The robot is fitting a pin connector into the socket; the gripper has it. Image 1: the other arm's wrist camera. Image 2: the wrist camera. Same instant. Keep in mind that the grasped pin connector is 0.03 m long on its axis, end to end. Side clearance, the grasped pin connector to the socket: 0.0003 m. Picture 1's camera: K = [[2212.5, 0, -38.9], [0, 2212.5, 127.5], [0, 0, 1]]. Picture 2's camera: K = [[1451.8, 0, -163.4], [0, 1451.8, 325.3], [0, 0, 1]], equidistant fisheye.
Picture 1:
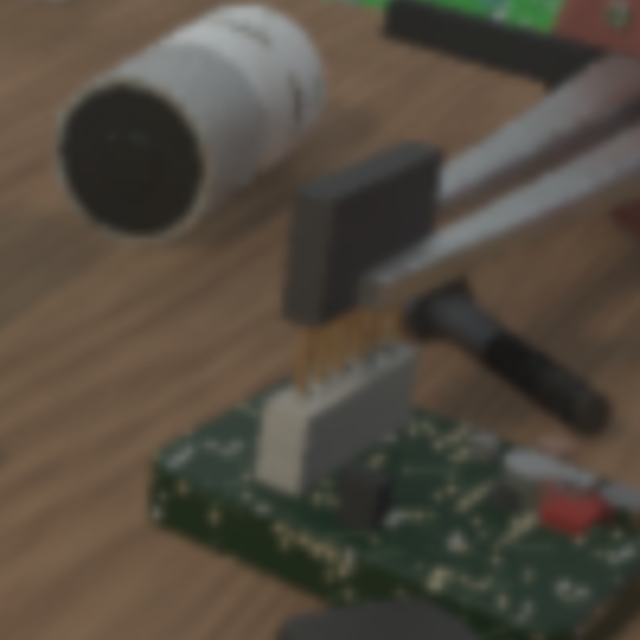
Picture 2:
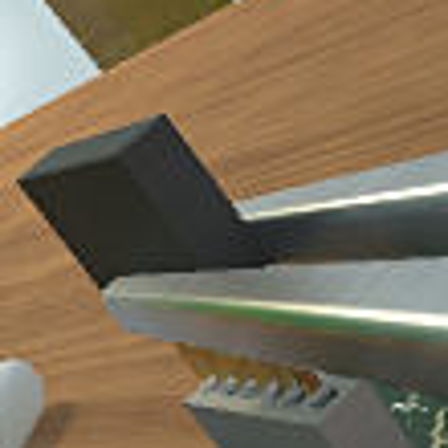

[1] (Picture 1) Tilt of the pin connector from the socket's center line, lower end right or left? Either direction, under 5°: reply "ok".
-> ok

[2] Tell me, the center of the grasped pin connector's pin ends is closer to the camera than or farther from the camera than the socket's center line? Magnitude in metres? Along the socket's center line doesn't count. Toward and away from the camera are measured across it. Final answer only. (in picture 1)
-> 0.000 m
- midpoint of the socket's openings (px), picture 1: (345, 375)
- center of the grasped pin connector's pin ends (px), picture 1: (347, 366)
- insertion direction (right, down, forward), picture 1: [-0.07, 0.94, 0.33]
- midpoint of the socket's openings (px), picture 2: (266, 391)
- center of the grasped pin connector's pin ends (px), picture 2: (256, 381)
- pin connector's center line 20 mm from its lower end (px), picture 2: (143, 230)
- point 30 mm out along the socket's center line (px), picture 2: (91, 166)
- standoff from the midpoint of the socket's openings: 0.002 m
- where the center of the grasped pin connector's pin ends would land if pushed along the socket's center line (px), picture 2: (264, 392)
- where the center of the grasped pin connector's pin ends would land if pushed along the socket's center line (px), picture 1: (346, 375)
